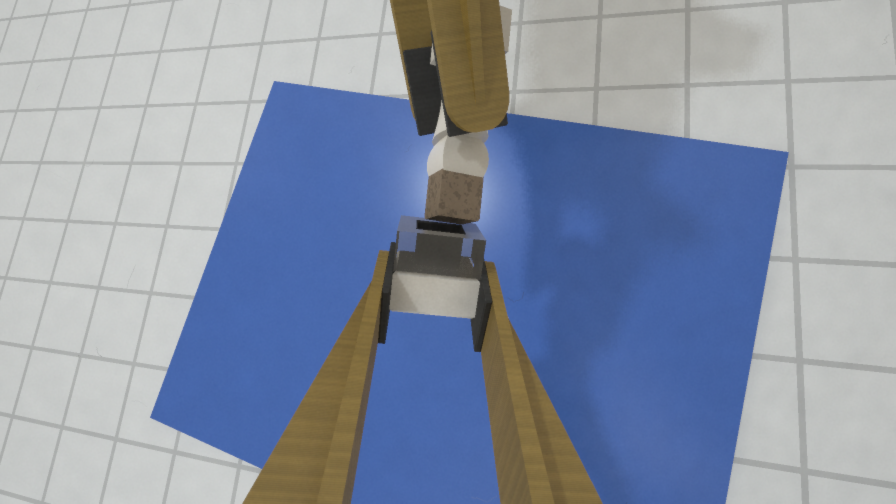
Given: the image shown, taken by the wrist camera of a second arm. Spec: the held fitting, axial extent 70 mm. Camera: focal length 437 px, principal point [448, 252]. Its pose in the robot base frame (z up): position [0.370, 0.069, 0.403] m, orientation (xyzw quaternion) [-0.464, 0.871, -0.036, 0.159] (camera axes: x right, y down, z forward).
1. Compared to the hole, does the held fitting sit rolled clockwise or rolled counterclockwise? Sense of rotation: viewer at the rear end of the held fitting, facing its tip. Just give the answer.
counterclockwise

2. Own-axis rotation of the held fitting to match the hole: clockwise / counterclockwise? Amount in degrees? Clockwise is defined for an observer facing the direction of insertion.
15° clockwise

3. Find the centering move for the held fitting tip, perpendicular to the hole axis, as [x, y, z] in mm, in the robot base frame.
[2.0, 2.4, 0.9]

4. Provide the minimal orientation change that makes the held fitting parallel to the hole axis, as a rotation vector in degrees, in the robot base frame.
[-10, -13, -6]

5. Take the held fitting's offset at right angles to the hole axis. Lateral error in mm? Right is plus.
3 mm

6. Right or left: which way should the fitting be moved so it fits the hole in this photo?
left

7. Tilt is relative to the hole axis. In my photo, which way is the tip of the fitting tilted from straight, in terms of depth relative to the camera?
Toward the camera

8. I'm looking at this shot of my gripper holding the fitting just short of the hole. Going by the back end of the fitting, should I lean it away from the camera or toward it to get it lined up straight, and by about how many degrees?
Toward the camera, 18°

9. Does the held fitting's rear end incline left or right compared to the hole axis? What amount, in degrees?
1° left

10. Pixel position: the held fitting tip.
[451, 220]

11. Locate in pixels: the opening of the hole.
[440, 226]

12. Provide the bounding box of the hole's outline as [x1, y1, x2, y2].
[418, 220, 464, 233]

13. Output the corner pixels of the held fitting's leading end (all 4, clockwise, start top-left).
[425, 219], [438, 215], [478, 221], [461, 224]

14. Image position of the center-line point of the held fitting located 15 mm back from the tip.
[455, 175]

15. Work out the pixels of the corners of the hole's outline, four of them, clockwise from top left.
[418, 220], [460, 225], [464, 233], [418, 228]

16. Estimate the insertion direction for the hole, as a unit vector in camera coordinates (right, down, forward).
[-0.12, 0.96, 0.24]

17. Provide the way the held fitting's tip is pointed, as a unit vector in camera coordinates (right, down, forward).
[-0.10, 0.99, -0.06]

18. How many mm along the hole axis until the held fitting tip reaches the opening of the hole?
3 mm

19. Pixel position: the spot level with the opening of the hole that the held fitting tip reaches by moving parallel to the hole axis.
[450, 228]
